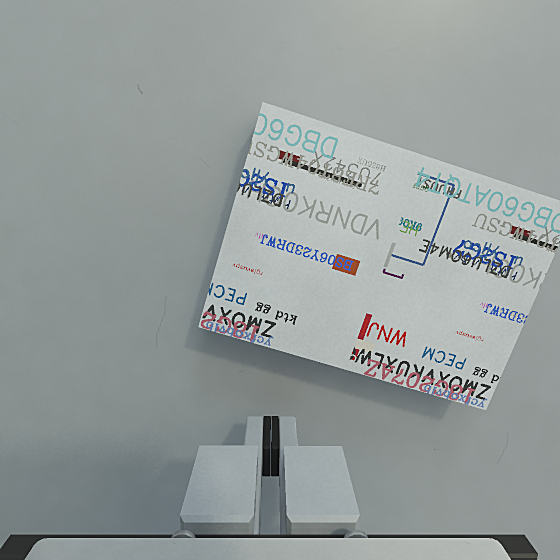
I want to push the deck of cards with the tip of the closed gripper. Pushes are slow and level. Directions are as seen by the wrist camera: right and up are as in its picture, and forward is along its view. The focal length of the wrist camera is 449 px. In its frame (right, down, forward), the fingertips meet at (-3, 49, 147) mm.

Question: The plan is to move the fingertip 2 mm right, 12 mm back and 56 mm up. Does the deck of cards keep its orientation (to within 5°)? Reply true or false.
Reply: false

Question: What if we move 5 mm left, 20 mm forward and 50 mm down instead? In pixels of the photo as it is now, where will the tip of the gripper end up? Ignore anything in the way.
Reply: (259, 544)

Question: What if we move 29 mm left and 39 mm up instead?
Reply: (183, 310)
